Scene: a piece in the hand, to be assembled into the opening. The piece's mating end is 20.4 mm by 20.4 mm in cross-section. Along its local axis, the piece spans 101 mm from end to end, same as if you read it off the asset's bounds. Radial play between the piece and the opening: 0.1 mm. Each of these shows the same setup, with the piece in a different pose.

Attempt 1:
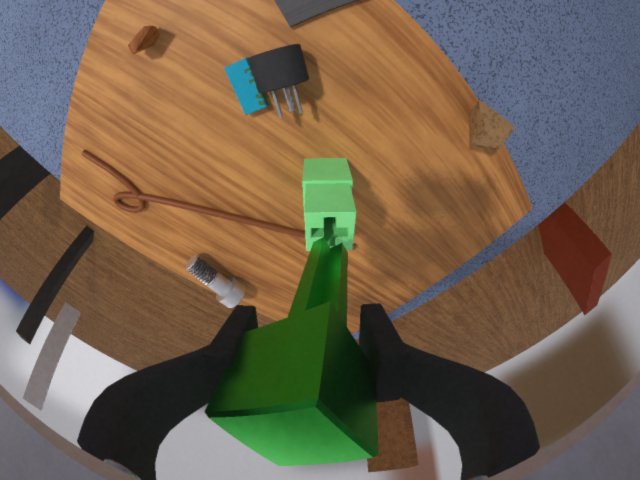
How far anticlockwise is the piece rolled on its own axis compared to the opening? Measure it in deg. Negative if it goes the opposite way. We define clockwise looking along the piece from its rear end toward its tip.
29

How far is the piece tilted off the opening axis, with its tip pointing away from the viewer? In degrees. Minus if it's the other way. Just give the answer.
20

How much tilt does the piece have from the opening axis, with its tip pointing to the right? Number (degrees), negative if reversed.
5

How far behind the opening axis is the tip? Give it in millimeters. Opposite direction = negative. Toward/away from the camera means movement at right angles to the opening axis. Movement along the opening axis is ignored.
5.1

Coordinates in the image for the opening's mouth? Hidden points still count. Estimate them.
(330, 232)

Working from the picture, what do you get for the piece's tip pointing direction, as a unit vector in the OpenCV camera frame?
[0.10, -0.35, 0.93]

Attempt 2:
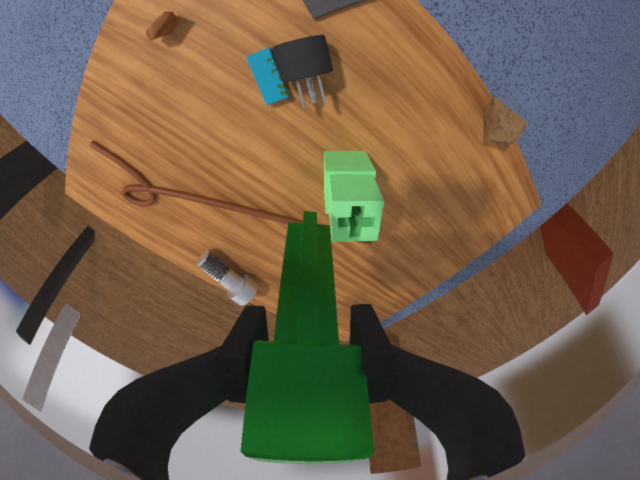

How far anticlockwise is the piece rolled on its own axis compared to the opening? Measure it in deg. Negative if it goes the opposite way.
-6

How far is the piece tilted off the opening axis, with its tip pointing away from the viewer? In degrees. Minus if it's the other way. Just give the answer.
2

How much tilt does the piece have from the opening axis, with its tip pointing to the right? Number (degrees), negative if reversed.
0

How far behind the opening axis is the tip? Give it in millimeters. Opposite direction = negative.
-8.0

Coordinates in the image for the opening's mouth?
(356, 222)

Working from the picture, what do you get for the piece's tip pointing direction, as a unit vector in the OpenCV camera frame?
[-0.02, -0.62, 0.79]

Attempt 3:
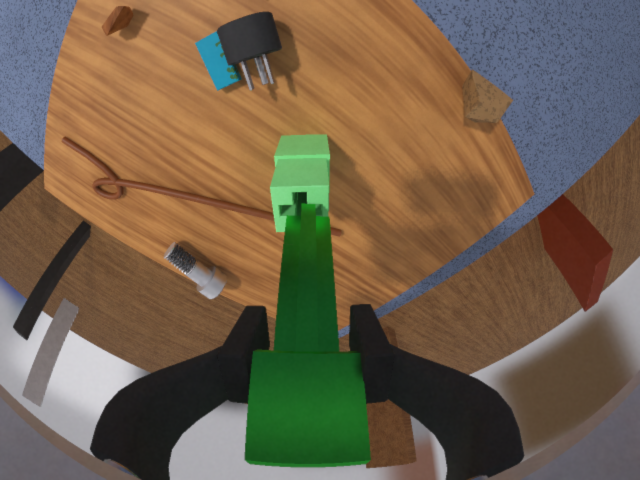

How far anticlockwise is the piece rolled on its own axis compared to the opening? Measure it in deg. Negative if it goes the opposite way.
-4

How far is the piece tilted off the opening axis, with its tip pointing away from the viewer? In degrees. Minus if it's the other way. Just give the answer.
-2

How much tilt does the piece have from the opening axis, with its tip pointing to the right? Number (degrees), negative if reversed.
0

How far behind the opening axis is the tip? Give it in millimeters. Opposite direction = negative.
2.7

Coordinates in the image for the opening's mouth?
(300, 210)

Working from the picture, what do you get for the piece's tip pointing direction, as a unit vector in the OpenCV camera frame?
[-0.02, -0.69, 0.72]

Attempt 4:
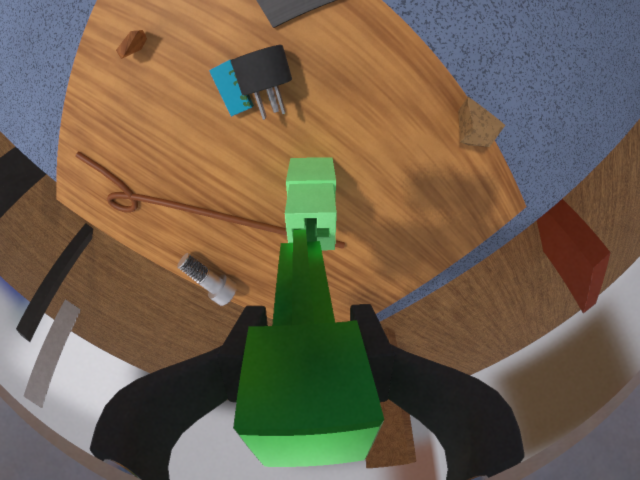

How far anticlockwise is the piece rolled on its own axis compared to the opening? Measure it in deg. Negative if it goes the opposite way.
0

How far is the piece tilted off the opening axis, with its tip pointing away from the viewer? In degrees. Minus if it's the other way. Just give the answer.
16

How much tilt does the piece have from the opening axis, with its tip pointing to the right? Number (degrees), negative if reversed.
-3

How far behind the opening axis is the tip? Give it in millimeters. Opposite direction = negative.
-0.1

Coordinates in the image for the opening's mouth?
(311, 233)

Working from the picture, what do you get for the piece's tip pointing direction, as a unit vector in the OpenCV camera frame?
[-0.08, -0.43, 0.90]

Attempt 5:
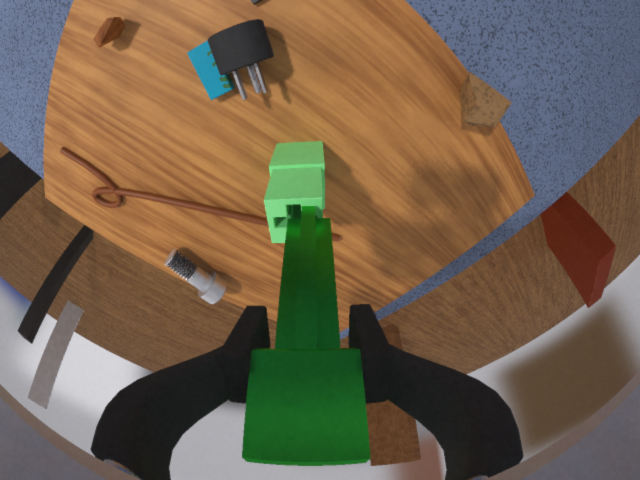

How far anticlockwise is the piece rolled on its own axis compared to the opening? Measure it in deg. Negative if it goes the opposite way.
-1

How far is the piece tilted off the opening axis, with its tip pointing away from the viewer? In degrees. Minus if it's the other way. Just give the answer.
0

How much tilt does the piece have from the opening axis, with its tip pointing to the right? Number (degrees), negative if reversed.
0

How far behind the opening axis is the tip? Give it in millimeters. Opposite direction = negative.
-0.7

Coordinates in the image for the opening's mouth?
(295, 222)

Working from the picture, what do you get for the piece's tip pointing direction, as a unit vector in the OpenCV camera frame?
[-0.02, -0.67, 0.74]

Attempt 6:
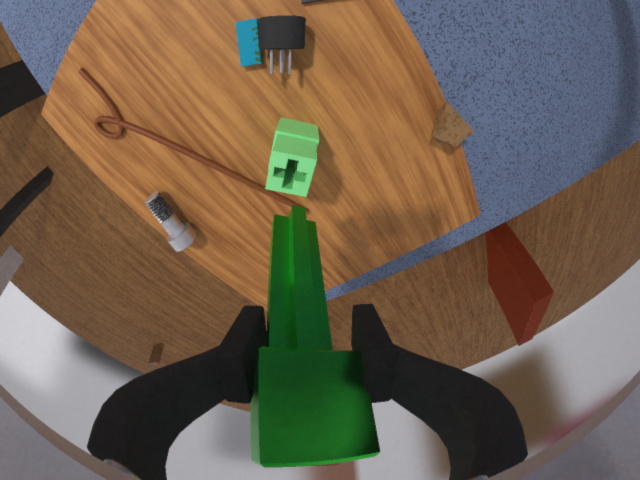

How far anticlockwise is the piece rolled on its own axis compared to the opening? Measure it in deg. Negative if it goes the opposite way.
-2

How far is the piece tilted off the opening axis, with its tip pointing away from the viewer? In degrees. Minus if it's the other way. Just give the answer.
0

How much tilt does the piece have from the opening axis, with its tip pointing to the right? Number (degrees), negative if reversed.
-3

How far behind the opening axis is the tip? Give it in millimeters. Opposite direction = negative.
2.7

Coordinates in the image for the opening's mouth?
(290, 175)

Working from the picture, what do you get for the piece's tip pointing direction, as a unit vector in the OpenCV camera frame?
[-0.10, -0.67, 0.73]

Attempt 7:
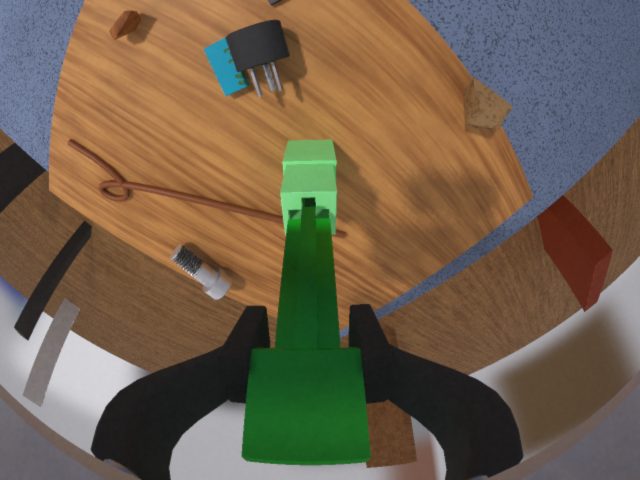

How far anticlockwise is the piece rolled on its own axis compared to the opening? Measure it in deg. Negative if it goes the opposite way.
0

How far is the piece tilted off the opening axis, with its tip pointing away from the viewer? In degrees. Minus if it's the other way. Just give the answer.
0

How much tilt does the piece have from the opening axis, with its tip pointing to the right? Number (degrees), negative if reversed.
0

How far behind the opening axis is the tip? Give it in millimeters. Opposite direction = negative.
0.0

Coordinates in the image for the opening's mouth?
(309, 215)

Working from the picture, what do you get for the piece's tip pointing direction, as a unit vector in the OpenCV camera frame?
[-0.02, -0.66, 0.75]

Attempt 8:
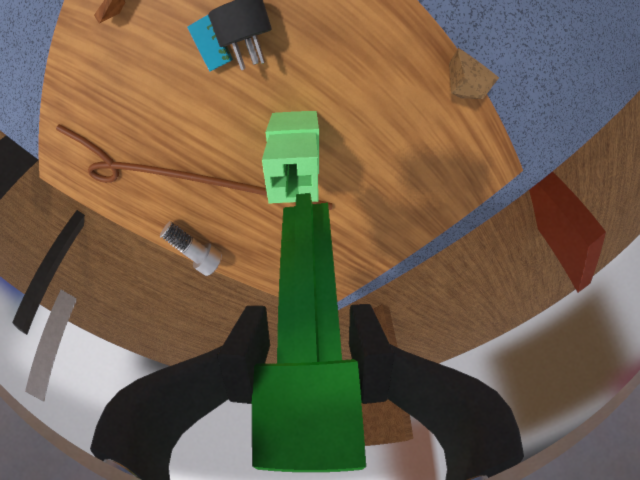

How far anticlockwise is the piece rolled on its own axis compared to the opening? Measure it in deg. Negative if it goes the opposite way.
6

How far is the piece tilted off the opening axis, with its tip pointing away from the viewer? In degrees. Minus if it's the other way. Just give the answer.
-6

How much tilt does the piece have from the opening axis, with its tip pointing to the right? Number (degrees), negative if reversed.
0

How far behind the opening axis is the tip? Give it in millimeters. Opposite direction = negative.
2.1

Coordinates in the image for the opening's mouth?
(291, 181)

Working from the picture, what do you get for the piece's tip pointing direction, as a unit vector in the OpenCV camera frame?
[-0.05, -0.79, 0.62]
